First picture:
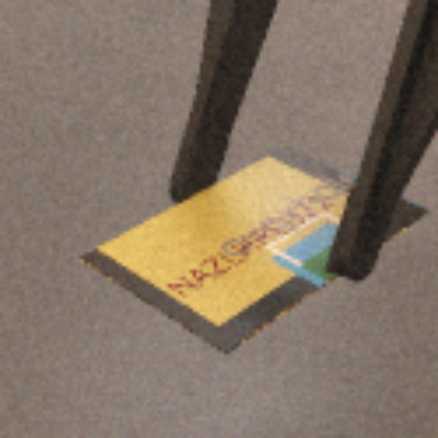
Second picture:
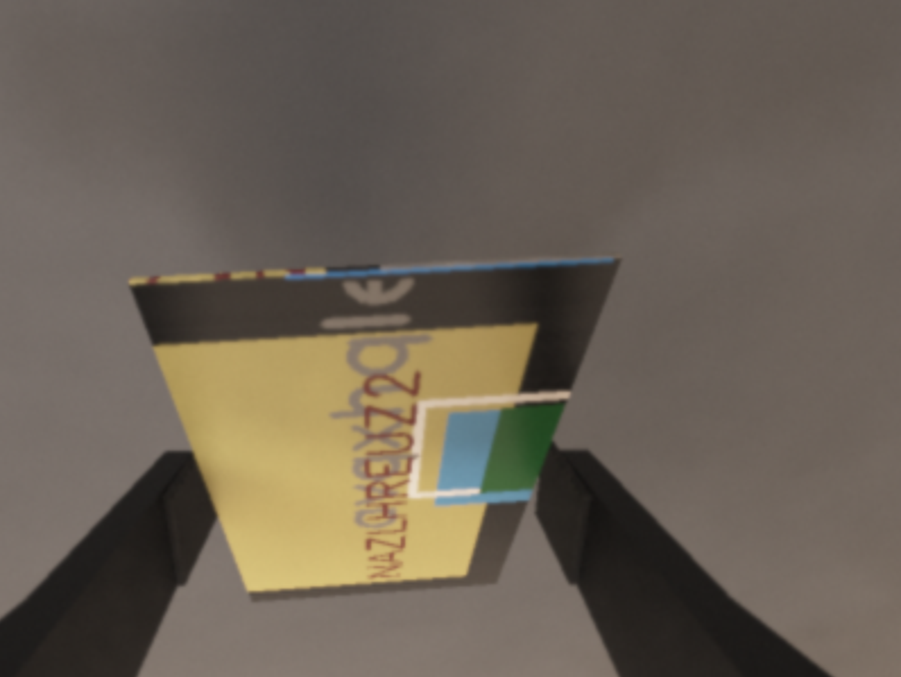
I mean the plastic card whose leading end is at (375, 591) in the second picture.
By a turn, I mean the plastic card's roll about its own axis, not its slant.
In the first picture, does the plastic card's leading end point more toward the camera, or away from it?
toward

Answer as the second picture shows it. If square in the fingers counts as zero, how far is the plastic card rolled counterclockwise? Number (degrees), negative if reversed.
4.7

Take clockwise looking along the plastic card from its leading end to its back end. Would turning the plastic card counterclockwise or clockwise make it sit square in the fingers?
counterclockwise

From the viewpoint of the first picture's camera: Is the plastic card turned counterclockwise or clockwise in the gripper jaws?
clockwise
